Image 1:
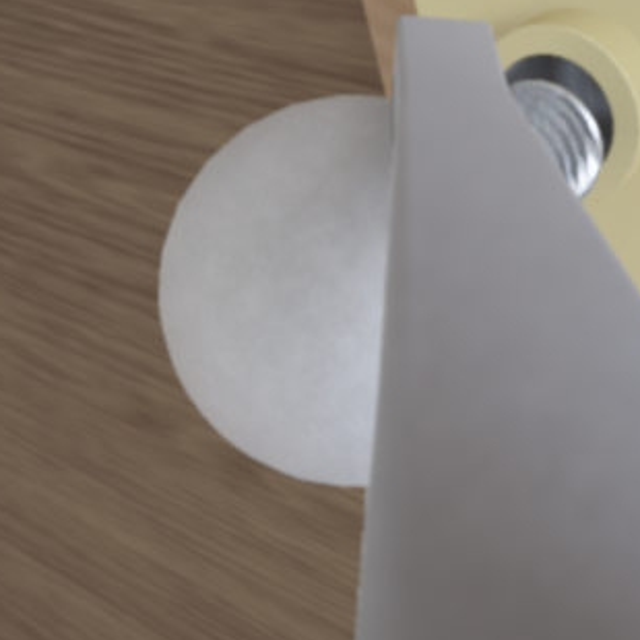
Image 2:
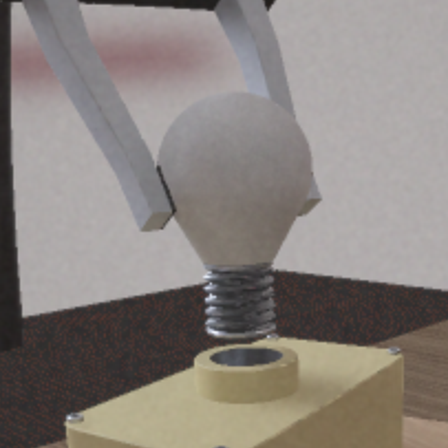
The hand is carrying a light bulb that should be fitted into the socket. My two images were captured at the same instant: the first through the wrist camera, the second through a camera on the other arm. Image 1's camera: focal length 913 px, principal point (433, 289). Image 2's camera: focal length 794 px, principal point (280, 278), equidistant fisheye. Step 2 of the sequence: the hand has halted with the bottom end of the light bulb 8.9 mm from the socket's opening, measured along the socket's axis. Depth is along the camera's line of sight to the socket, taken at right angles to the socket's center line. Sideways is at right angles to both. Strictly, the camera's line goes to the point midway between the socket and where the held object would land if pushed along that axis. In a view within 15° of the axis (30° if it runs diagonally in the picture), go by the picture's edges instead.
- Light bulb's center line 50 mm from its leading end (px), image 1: (392, 263)
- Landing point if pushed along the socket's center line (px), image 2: (242, 354)
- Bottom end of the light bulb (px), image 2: (241, 331)
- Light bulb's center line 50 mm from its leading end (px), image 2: (235, 193)
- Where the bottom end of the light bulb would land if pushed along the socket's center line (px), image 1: (563, 127)
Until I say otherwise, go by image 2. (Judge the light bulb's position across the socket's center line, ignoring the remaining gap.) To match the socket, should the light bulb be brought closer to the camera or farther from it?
Closer
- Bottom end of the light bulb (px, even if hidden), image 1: (542, 143)
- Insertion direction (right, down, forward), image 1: [0.54, -0.47, 0.70]
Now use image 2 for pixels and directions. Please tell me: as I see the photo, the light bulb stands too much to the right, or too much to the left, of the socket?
Too much to the left
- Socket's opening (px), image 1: (550, 121)
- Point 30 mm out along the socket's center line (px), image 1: (473, 180)
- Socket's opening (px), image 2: (246, 356)
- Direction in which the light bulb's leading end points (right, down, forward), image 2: [0.03, 0.99, 0.16]
